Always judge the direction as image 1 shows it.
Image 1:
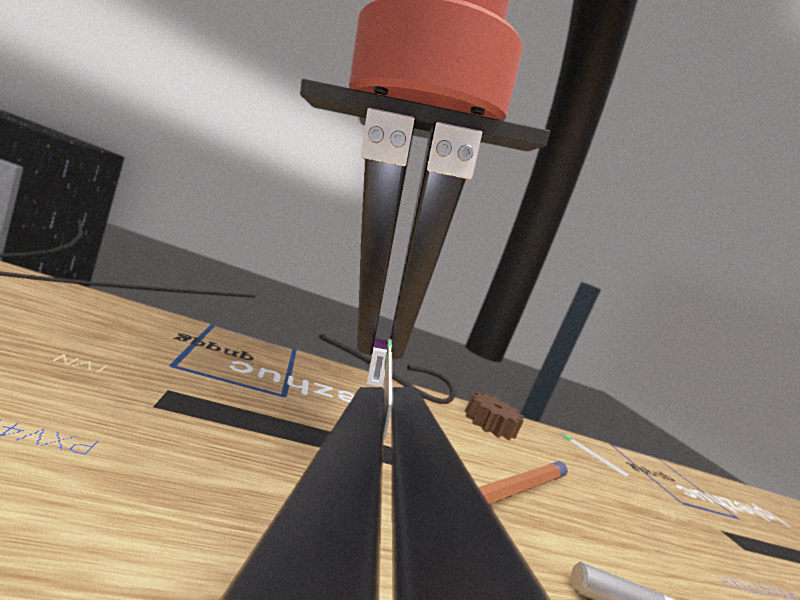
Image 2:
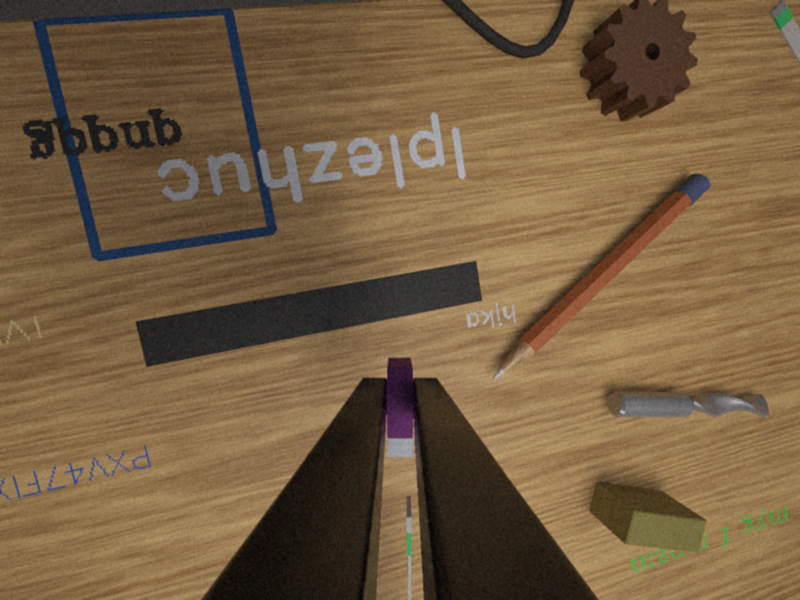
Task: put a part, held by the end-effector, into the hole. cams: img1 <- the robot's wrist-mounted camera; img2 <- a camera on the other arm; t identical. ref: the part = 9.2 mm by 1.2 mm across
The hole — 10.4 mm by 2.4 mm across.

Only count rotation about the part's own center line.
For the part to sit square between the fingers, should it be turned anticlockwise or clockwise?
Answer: Anticlockwise

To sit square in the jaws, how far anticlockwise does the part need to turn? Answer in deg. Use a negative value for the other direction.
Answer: 9
